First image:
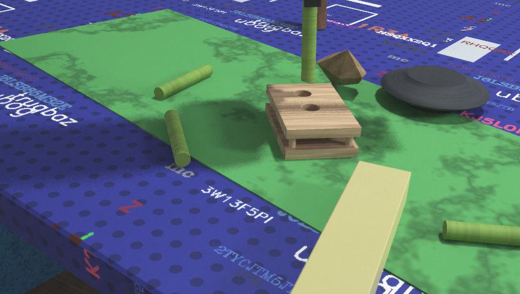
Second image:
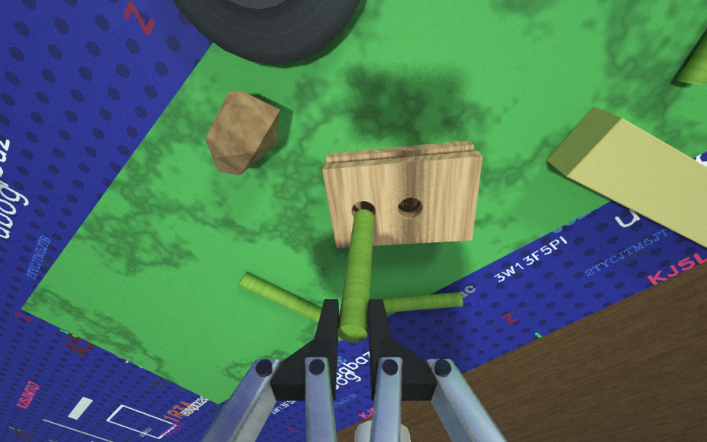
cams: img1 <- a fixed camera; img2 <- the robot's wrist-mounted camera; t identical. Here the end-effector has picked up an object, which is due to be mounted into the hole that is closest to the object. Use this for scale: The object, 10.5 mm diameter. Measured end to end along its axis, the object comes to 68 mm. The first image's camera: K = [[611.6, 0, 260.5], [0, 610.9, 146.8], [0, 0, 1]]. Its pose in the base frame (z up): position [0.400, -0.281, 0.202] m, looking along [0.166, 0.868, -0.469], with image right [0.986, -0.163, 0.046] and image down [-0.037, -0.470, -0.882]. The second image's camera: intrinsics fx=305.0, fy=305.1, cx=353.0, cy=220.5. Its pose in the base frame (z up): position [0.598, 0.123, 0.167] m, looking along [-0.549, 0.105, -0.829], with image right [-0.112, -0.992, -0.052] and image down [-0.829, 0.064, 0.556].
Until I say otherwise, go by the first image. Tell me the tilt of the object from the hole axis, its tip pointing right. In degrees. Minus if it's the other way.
3
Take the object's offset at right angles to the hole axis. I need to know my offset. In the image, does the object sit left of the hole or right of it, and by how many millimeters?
Right of it, 3.3 mm
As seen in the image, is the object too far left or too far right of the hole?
Too far right
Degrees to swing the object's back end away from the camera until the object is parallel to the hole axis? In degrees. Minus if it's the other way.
-2
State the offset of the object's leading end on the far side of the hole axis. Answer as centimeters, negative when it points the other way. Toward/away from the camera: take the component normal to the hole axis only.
0.00
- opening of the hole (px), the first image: (302,93)
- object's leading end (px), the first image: (308,80)
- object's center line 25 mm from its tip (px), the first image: (308,47)
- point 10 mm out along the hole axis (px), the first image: (303,80)
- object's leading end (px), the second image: (364,217)
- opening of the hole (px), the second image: (363,211)
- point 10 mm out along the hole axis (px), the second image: (362,221)
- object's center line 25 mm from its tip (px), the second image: (360,250)
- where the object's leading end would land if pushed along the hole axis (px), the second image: (364,206)
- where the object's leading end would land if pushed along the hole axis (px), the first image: (306,93)
